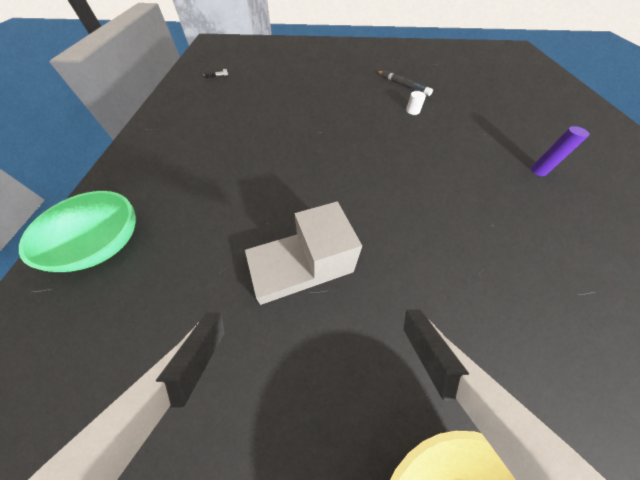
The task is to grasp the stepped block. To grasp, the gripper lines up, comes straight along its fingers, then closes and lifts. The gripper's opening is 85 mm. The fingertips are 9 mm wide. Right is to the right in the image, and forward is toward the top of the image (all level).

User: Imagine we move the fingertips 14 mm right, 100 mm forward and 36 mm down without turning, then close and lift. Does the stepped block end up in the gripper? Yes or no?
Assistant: No

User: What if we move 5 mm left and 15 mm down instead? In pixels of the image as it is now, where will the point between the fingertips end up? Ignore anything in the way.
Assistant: (304, 328)

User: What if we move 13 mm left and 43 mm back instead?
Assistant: (278, 441)

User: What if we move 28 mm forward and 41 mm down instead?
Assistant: (315, 293)

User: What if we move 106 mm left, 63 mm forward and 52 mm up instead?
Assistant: (66, 137)

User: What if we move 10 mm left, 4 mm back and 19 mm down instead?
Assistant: (296, 338)

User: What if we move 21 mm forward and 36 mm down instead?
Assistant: (315, 302)
